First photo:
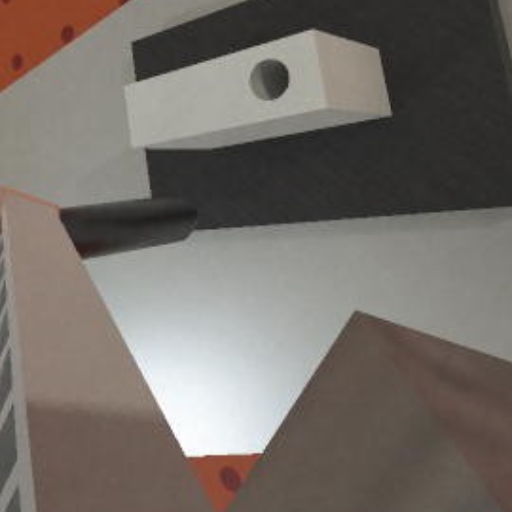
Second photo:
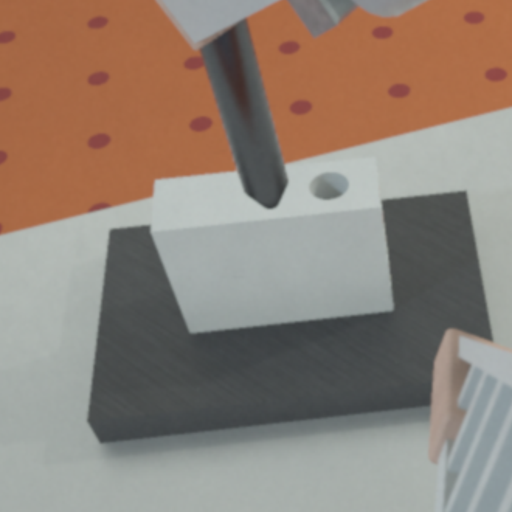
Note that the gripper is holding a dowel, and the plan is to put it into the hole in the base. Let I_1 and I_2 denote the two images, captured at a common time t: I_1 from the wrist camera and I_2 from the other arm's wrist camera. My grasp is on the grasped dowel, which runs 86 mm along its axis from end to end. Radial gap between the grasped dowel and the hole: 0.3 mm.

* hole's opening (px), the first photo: (269, 79)
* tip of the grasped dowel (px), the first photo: (191, 215)
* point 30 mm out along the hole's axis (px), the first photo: (217, 71)
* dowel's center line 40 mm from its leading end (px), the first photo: (96, 230)
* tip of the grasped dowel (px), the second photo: (271, 203)
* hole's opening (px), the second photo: (329, 185)
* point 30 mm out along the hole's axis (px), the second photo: (316, 114)
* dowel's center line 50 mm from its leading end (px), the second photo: (229, 58)
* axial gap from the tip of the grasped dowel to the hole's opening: 32.6 mm
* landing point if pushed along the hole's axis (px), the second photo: (289, 279)
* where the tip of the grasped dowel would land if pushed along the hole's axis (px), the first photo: (249, 209)
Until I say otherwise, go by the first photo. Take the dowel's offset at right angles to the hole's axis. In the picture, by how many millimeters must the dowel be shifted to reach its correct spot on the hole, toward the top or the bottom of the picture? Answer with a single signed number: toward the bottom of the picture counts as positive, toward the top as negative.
-42.2 mm
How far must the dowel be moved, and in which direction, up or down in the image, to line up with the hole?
42.2 mm up
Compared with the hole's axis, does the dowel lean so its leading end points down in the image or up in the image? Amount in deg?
up, 2°
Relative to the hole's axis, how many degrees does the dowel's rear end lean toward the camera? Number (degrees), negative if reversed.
-1
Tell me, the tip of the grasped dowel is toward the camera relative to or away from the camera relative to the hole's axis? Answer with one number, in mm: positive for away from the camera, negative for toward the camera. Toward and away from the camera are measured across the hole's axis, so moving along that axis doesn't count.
6.3
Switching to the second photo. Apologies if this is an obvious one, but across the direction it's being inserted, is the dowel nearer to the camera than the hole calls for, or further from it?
nearer
